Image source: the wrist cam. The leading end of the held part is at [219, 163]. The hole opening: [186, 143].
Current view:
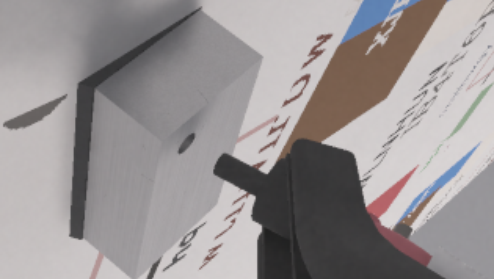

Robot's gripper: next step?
Swing the held part's rear end 10 degrees down in the image and 3 degrees farther from the camera, pivoting on its leading end. Shift the held part 0.7 mm down in the image and 1.4 mm closer to the camera. Then guide it straight in.
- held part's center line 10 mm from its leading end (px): [272, 191]
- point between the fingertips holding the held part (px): [304, 195]
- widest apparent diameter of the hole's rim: 26 px
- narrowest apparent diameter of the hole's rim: 8 px
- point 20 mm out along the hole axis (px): [281, 218]
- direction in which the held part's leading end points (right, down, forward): [-0.85, -0.45, 0.26]
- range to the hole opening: 14.5 cm
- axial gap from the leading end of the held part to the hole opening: 6.1 mm
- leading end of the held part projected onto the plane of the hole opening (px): [191, 141]
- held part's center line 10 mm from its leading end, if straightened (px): [266, 200]
